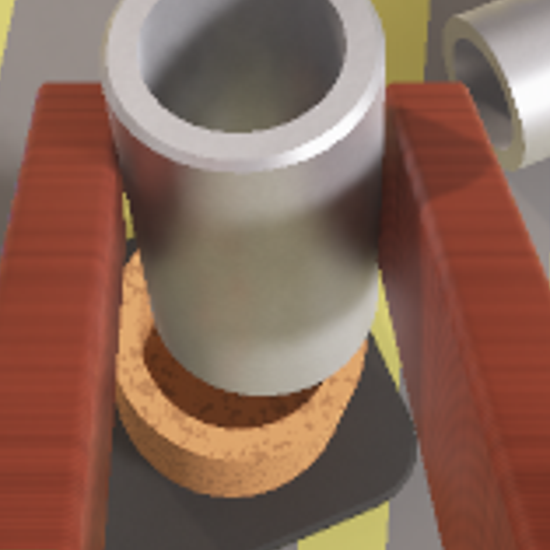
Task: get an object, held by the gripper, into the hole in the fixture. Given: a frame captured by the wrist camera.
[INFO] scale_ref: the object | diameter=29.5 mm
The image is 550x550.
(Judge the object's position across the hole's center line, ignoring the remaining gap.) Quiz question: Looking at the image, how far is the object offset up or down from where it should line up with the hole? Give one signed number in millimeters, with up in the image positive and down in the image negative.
-4.0 mm
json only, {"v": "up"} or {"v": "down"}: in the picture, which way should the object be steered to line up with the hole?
{"v": "up"}
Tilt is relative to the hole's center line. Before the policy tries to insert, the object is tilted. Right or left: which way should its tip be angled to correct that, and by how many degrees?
Left, 5 degrees
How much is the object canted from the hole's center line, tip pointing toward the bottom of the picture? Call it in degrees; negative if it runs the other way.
11
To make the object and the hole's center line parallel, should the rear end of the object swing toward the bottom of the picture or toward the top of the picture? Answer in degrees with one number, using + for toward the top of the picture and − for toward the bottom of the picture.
-11
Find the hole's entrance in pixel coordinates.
(237, 328)
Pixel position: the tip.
(263, 288)
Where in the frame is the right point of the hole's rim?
(336, 328)
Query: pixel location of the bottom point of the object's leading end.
(264, 395)
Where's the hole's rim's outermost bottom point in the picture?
(239, 429)
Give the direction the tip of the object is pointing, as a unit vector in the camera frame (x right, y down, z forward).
[0.08, 0.62, 0.78]
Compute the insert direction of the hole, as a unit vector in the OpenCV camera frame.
[-0.01, 0.45, 0.89]
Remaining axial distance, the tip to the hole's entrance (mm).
Can't tell exactly from nearly end-on: roughly 23 to 48 mm. A look from the side would help.
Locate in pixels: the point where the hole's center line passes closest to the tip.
(248, 258)
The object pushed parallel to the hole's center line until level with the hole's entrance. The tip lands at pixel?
(249, 354)
